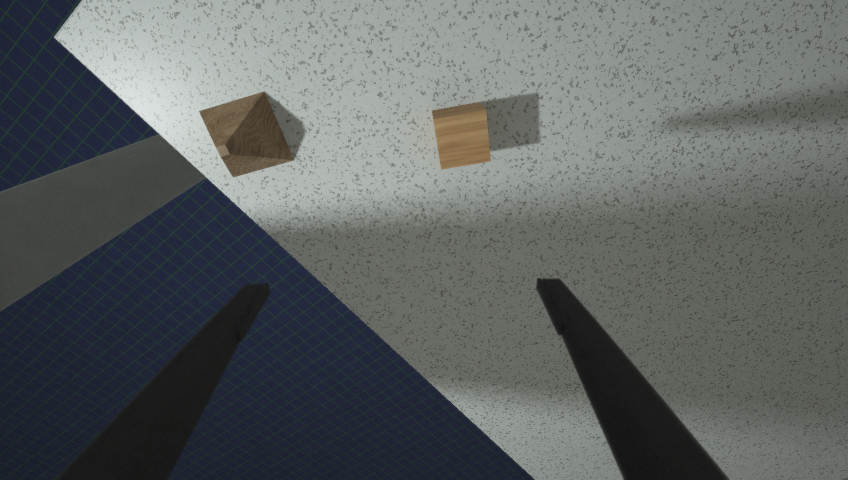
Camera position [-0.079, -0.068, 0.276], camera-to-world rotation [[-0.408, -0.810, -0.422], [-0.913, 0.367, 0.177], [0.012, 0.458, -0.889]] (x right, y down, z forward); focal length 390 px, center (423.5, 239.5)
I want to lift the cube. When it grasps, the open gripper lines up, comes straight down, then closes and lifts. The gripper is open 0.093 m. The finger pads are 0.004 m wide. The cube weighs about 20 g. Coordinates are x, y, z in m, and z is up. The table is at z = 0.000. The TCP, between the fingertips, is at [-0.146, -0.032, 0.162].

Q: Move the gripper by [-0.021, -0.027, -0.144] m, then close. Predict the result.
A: The fingers miss it, and close on air.

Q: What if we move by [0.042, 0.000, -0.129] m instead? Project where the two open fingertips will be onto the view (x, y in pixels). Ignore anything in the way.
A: [302, 112] and [458, 109]

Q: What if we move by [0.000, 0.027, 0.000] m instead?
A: [206, 313] and [464, 308]
